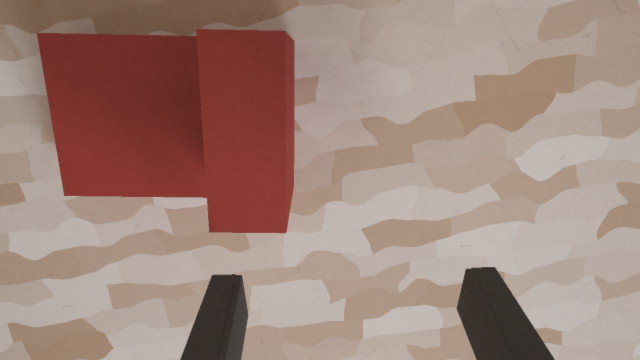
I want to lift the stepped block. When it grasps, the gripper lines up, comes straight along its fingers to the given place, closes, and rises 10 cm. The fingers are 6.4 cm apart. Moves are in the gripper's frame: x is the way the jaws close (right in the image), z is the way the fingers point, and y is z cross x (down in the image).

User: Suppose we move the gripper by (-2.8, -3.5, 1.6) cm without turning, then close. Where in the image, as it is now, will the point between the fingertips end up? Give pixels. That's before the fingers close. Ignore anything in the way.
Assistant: (253, 166)

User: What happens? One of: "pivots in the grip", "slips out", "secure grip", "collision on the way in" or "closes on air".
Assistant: secure grip
